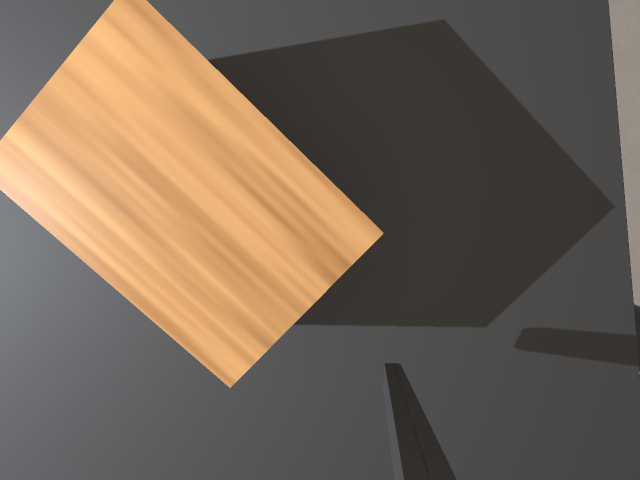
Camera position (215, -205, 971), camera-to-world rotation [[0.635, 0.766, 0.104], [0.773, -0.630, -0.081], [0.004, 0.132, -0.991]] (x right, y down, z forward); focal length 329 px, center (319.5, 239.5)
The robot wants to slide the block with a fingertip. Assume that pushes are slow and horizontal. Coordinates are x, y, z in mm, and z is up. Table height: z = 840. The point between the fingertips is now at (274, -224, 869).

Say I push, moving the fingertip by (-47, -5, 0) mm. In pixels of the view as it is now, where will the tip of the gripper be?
(286, 273)

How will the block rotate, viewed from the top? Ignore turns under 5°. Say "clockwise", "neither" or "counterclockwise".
neither

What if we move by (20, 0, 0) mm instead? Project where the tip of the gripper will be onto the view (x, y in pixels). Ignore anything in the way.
(426, 415)

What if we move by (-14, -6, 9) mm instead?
(351, 366)
